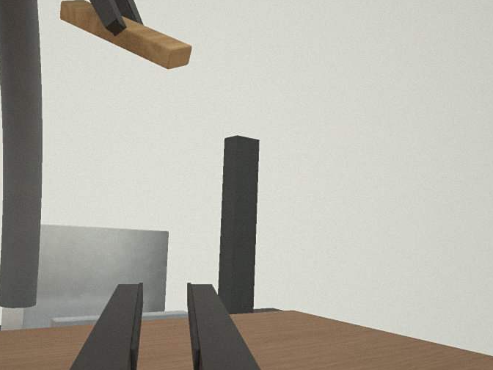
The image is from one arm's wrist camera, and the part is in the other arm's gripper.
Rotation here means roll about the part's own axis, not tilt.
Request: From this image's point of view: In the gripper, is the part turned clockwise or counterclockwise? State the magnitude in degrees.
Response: Counterclockwise, 29°
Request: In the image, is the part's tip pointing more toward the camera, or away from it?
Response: Toward
